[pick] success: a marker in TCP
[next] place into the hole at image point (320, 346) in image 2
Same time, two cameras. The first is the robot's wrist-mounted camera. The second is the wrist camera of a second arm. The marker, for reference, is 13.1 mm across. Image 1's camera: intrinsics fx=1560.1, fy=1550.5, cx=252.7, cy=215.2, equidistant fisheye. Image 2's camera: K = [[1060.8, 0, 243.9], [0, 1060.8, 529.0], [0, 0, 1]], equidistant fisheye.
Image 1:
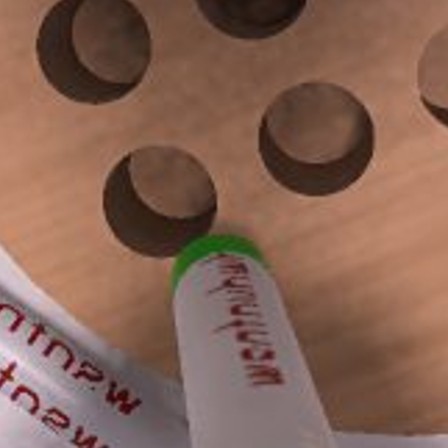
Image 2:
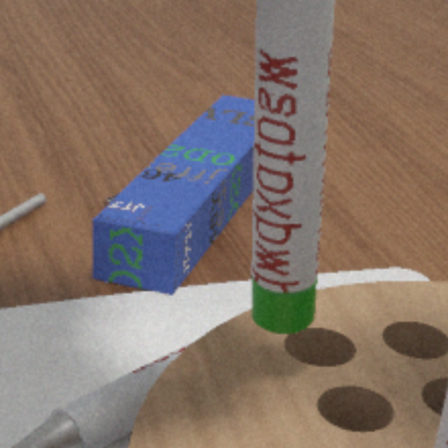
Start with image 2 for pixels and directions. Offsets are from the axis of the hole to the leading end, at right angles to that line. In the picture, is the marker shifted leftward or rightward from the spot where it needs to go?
It's shifted leftward.

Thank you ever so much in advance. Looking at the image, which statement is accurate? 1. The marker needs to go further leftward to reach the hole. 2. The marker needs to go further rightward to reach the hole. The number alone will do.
2

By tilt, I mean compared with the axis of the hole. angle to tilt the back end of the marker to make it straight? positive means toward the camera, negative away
-7.2°

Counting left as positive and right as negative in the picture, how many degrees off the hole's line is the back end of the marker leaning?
2.8°

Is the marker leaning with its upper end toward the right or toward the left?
Its upper end is leaning toward the left.

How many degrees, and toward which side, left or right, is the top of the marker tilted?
2.8 degrees, left

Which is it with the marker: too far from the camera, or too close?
Too close to the camera, 8.8 mm.
